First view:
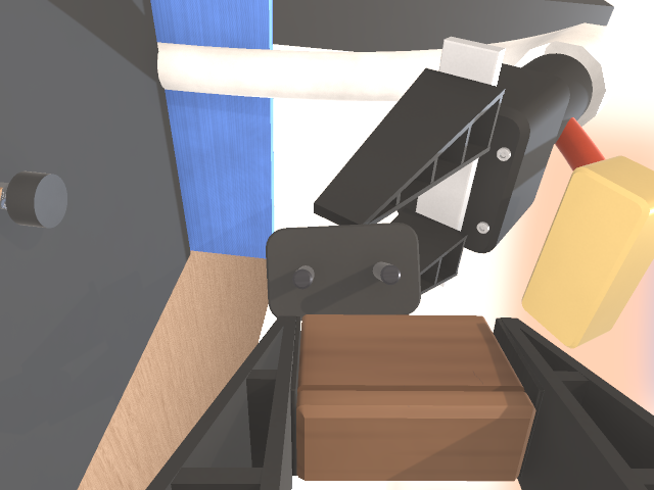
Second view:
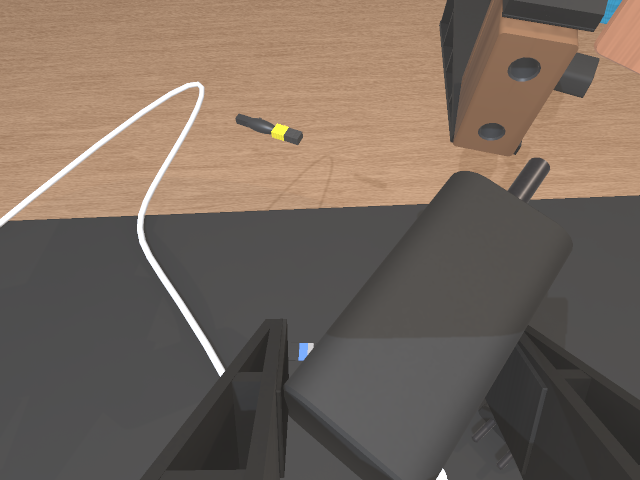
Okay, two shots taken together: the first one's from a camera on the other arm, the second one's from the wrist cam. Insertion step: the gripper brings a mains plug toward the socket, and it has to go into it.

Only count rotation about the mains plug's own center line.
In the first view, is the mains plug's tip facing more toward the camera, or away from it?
Toward

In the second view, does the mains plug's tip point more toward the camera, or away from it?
Away

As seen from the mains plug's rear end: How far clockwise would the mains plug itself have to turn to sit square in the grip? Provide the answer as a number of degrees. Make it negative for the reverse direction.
-4

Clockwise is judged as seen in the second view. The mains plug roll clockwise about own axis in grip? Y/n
Yes
